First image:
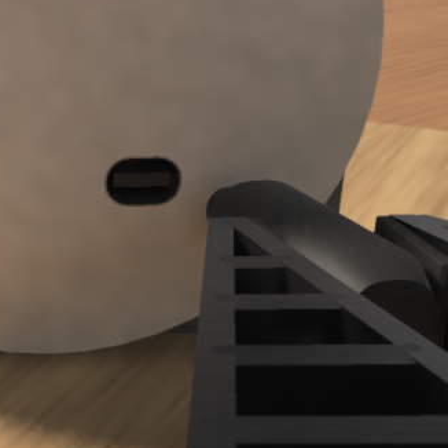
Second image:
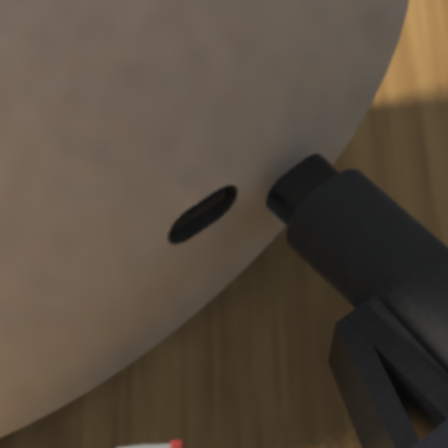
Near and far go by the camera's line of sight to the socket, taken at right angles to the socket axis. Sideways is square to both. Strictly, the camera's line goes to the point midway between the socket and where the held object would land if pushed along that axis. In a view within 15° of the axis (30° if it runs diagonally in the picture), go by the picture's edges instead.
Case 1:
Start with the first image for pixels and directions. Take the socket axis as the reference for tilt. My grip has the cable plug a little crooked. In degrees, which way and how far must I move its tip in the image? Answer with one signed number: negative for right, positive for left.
-3°
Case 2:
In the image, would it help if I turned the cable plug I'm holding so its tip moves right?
Yes
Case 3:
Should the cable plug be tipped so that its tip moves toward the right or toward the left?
Its tip should move toward the right.
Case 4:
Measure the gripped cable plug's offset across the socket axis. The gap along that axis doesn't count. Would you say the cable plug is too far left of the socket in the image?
No
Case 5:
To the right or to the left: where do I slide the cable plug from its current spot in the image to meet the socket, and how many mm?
To the left, 15.9 mm
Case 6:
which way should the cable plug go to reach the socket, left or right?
left
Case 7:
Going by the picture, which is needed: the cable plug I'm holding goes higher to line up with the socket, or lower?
higher
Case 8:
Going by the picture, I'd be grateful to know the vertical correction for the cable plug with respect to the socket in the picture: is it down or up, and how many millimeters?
Up, 3.9 mm
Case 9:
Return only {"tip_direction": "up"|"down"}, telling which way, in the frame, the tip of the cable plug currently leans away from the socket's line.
{"tip_direction": "down"}
